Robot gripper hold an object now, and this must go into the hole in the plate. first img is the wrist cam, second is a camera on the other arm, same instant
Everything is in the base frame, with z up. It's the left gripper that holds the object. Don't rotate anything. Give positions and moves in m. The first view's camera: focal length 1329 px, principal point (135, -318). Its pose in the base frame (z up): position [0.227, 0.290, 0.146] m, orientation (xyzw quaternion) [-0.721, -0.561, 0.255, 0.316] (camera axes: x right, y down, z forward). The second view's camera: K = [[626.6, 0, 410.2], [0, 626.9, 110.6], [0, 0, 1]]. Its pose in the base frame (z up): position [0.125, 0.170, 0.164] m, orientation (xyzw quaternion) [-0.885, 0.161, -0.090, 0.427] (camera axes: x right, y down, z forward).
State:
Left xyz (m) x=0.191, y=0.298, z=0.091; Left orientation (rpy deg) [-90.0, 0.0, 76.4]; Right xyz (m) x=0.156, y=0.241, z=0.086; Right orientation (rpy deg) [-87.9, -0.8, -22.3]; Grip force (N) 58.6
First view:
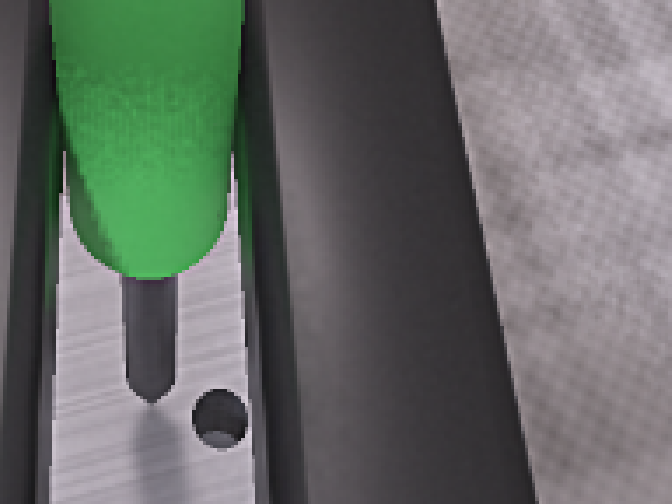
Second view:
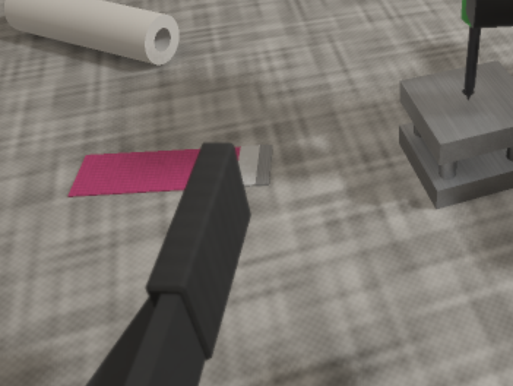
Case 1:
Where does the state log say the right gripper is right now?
x=0.156, y=0.241, z=0.086
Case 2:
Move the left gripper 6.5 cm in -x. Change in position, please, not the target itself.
x=-0.065, y=0.000, z=0.000
